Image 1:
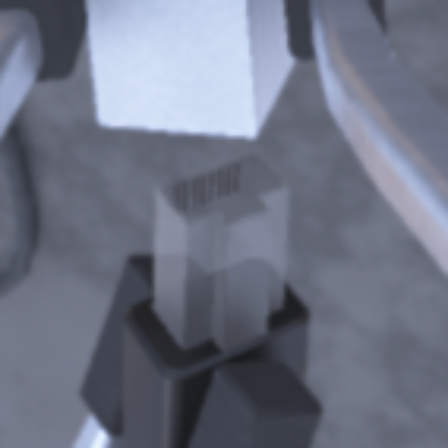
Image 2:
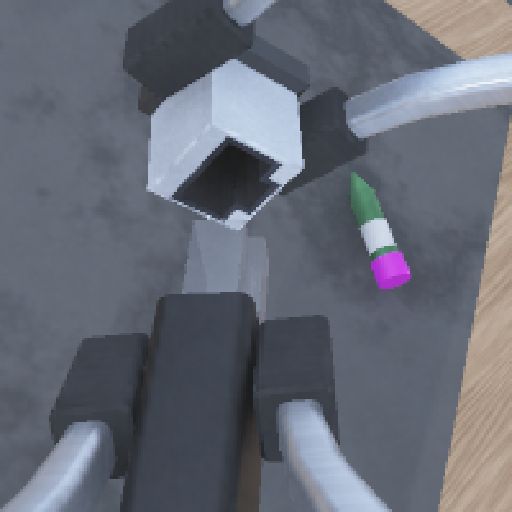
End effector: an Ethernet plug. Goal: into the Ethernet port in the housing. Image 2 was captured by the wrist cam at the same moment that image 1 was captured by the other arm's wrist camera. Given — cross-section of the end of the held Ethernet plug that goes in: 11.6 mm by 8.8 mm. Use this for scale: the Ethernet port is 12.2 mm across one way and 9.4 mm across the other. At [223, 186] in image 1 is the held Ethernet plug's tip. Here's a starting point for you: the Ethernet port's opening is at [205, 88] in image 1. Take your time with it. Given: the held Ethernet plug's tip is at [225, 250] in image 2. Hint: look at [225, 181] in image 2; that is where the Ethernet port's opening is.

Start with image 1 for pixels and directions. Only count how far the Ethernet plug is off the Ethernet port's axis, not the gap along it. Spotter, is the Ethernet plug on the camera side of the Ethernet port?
No
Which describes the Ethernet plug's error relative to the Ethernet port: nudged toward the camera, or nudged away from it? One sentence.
It's nudged away from the camera.
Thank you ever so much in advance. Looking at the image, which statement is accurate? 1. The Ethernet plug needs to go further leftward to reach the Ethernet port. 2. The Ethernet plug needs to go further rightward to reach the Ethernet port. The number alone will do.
1
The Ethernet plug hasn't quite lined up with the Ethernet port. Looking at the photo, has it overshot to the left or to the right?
It has overshot to the right.
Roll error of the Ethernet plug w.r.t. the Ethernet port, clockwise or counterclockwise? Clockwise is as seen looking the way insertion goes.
Counterclockwise
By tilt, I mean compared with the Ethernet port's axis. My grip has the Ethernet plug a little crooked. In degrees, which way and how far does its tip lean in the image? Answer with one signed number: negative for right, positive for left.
-6°
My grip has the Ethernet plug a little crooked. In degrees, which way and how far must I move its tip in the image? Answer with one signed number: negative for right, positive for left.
6°
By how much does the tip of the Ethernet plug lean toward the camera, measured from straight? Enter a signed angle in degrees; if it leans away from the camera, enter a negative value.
2°
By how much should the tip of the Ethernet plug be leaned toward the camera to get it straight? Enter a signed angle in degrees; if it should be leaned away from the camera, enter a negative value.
-2°
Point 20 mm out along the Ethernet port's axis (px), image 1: [221, 264]
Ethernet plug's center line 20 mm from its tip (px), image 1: [216, 349]
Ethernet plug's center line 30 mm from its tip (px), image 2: [202, 443]
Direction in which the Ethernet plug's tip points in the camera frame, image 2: [-0.01, -0.70, 0.72]
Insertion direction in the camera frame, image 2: [-0.10, -0.75, 0.66]
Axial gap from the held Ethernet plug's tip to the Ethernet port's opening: 12 mm
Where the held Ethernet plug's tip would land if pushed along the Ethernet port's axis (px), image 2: [224, 187]
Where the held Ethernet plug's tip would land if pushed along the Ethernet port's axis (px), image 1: [214, 83]
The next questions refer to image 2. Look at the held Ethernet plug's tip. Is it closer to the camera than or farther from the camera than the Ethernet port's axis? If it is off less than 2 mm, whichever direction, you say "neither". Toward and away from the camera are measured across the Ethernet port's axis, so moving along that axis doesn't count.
neither
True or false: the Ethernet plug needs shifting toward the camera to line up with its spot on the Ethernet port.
True
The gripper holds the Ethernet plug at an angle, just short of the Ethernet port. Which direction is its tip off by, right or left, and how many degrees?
Right, 5 degrees
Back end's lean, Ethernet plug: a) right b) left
b
